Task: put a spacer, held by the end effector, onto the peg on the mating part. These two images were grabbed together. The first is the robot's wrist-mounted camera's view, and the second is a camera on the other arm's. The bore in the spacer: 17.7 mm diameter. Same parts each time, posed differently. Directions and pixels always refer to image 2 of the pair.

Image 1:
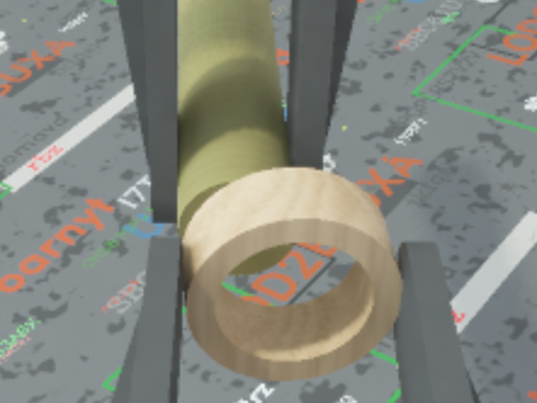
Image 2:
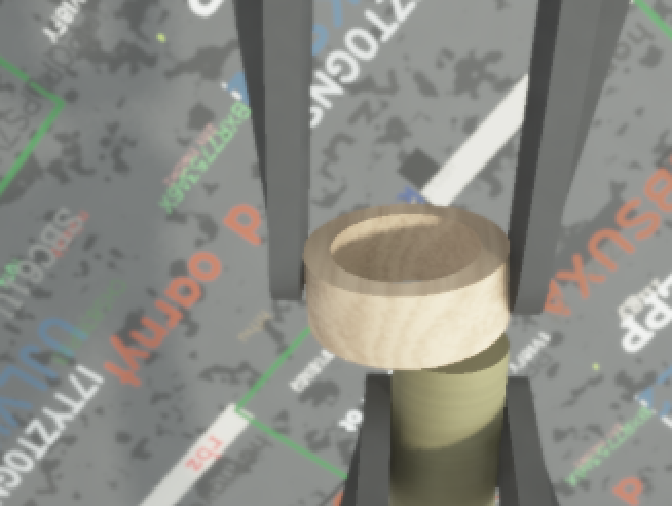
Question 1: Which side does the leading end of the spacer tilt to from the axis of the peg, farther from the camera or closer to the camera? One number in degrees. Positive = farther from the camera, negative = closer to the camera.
0
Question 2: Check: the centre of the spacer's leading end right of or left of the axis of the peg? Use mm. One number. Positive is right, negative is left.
-5
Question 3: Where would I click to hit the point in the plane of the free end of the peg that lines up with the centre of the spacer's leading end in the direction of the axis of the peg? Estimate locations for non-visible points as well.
(407, 338)

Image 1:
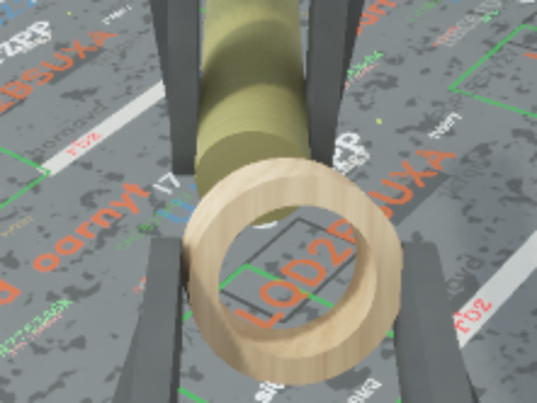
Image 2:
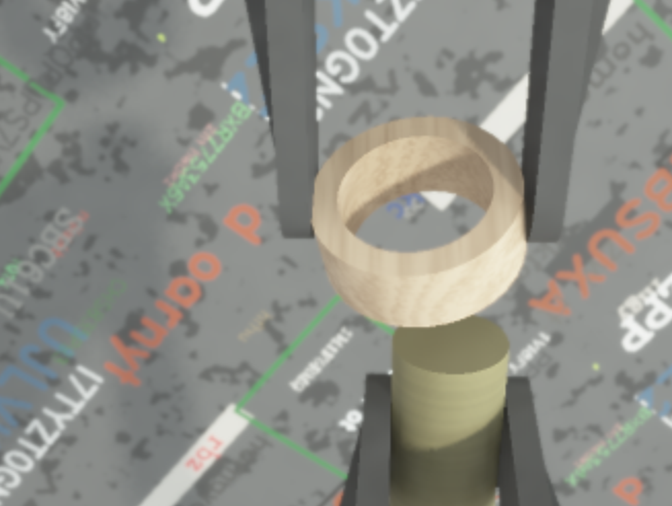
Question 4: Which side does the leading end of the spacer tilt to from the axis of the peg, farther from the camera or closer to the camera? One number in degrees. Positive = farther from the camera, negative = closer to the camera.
23
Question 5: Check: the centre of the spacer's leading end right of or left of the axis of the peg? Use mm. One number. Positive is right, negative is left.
-4
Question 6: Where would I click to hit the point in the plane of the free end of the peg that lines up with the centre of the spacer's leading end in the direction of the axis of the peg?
(421, 327)

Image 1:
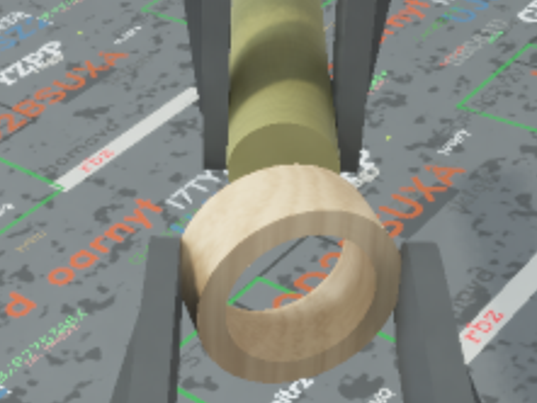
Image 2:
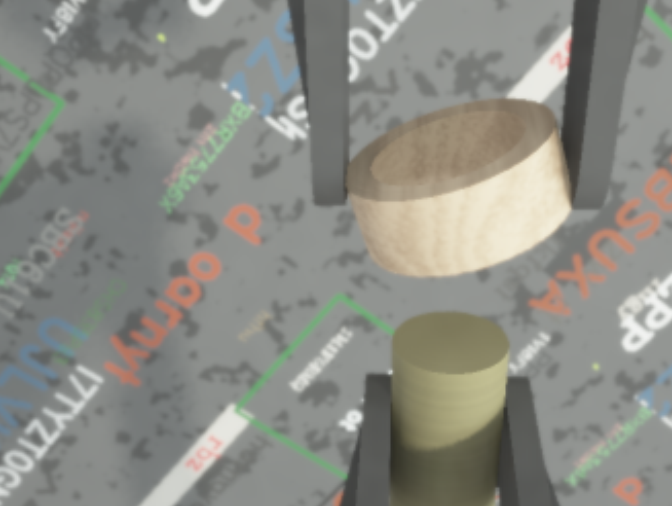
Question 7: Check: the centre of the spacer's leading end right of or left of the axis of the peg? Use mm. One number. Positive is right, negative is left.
1
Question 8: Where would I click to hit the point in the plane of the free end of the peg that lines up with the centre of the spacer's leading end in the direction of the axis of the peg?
(462, 338)

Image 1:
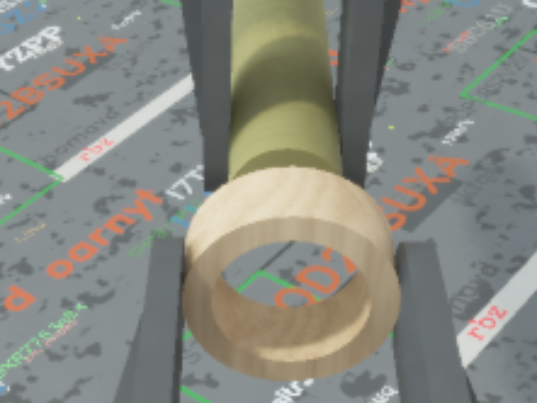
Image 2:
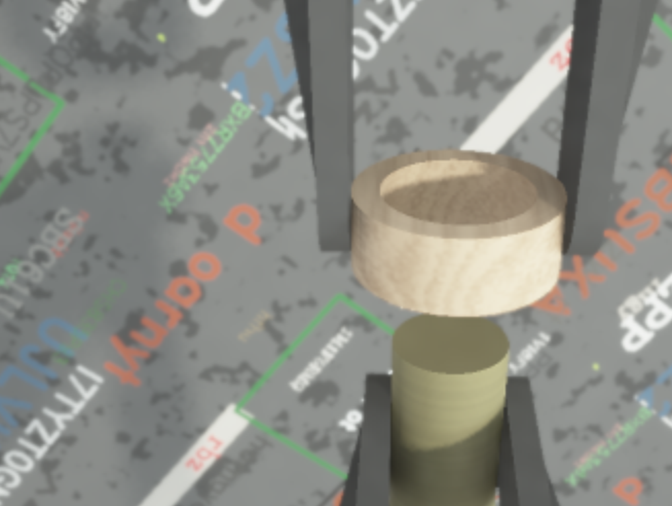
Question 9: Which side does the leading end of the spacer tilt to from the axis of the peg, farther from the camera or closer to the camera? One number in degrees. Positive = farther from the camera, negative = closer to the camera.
0
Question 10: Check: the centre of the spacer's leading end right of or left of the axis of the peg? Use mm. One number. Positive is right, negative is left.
0
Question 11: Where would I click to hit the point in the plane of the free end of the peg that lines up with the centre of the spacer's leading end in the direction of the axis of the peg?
(450, 341)

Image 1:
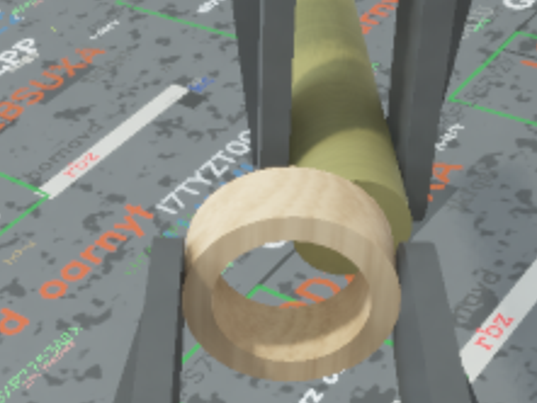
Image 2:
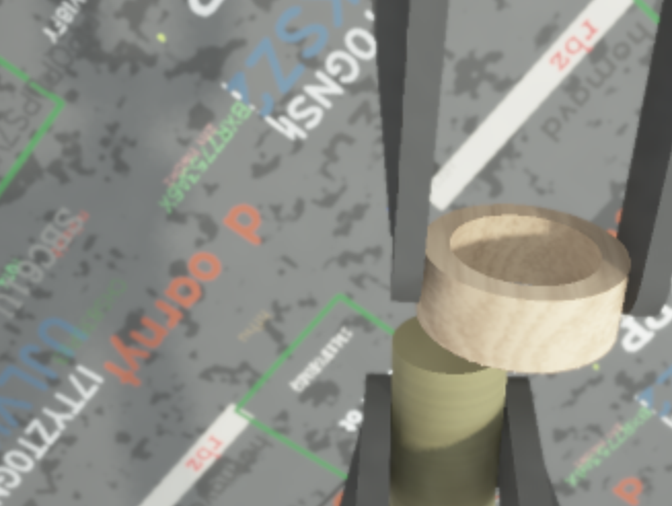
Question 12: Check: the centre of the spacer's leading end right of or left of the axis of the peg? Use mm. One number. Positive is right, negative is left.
8
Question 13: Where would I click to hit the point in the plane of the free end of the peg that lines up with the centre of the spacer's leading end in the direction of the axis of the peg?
(513, 340)
